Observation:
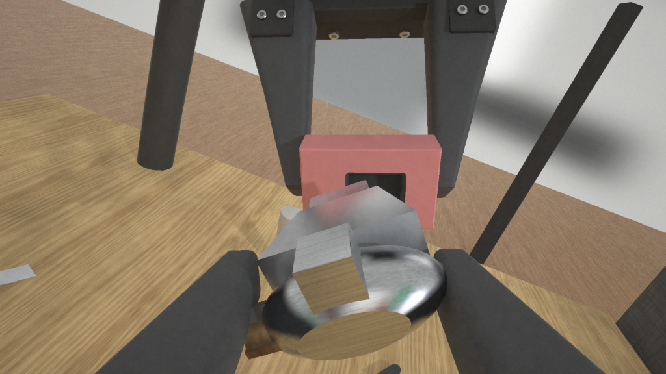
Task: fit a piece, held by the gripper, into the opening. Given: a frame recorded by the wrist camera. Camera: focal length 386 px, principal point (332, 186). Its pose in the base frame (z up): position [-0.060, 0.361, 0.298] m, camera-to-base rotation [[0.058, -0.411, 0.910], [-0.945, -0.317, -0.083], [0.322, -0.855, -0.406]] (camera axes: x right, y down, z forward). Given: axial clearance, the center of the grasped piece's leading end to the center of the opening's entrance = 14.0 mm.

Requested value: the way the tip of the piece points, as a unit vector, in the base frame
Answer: [1.00, 0.07, 0.01]

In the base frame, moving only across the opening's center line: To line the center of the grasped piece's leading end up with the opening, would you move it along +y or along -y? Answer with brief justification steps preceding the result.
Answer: Move right ≈ 10.2 mm, along [-0.02, -0.94, 0.33]
Move farther from the camera ≈ 2.2 mm, along [0.02, -0.33, -0.94]
y: 10.2 × -0.94 + 2.2 × -0.33 = -10.3 mm
So: -y

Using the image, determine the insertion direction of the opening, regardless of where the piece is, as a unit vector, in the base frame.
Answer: [1.00, -0.01, 0.02]

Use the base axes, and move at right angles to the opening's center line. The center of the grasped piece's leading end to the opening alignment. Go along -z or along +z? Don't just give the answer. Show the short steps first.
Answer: Move right ≈ 10.2 mm, along [-0.02, -0.94, 0.33]
Move farther from the camera ≈ 2.2 mm, along [0.02, -0.33, -0.94]
z: 10.2 × 0.33 + 2.2 × -0.94 = 1.3 mm
So: +z

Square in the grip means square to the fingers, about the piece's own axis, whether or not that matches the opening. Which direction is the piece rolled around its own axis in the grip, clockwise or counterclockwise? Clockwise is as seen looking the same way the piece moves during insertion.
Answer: Counterclockwise

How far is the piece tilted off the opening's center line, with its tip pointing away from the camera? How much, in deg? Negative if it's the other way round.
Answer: -1

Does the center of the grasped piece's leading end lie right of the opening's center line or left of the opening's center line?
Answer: Left

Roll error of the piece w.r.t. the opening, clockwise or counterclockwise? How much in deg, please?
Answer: Counterclockwise, 19°

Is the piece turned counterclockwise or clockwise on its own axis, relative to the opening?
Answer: Counterclockwise

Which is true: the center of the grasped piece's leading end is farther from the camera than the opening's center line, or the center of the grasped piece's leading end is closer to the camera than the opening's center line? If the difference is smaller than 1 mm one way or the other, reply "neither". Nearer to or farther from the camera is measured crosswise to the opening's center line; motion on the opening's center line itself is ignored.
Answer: Closer

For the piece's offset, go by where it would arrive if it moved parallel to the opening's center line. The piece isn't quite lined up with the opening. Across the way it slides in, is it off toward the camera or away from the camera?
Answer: toward

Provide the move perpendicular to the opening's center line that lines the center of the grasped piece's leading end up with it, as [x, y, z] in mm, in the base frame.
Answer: [-0.2, -10.3, 1.3]

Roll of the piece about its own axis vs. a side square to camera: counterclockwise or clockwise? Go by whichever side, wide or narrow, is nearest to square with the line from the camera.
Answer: Counterclockwise
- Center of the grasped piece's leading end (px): (344, 204)
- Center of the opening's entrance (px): (375, 192)
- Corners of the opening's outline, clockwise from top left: (348, 175), (403, 175), (401, 209), (348, 208)
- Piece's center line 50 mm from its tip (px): (352, 325)
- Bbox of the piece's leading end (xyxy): [311, 179, 376, 227]
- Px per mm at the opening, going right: 2.9
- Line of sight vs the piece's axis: 29°
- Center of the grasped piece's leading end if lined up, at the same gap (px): (376, 211)
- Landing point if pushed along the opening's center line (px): (346, 185)
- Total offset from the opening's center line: 10.4 mm
